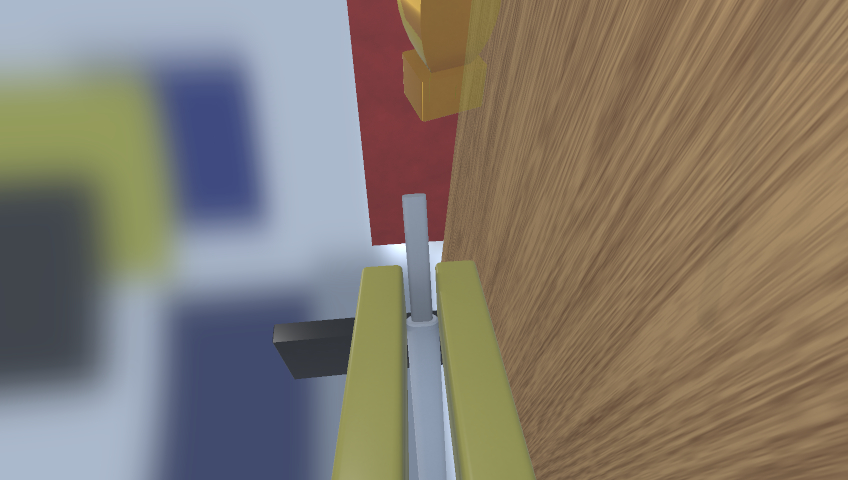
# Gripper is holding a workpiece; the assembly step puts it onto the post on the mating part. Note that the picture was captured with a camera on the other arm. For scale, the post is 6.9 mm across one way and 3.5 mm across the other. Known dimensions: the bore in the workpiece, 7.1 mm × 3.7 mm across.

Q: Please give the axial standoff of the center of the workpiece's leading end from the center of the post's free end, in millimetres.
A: 26 mm

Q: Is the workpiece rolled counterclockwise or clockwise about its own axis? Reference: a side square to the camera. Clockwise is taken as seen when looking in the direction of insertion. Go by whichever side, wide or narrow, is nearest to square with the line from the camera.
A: Counterclockwise

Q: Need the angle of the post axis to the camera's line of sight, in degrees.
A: 74°

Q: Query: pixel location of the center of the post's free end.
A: [413, 195]

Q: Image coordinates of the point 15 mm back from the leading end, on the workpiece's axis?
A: [444, 45]

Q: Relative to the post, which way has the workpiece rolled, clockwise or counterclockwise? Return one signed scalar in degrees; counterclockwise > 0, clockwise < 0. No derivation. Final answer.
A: +18

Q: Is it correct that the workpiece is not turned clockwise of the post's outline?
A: Yes

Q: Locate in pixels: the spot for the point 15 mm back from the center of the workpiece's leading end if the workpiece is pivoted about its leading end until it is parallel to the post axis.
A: [440, 36]

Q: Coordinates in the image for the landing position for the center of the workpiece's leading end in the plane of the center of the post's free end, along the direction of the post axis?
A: [446, 194]

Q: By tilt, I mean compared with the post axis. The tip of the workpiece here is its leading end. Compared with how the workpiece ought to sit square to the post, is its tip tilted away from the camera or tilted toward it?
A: Away from the camera

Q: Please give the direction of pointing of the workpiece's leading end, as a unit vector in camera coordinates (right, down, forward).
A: [0.00, 0.58, 0.82]

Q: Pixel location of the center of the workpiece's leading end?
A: [442, 99]

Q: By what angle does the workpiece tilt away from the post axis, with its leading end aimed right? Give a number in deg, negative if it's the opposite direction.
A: -3

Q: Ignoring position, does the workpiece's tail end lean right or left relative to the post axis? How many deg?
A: Right, 3°
